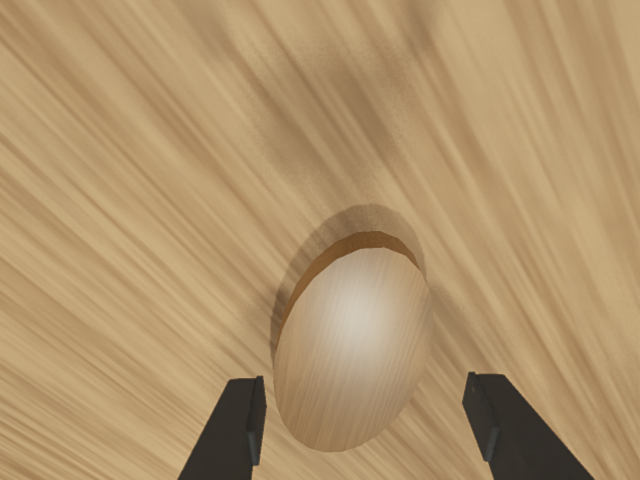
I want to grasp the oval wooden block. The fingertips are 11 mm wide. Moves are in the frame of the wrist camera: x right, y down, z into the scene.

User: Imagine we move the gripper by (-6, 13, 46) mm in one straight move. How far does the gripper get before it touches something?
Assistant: All the way

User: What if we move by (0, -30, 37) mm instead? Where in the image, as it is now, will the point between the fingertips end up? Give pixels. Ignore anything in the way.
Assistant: (352, 262)

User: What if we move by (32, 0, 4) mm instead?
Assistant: (484, 382)
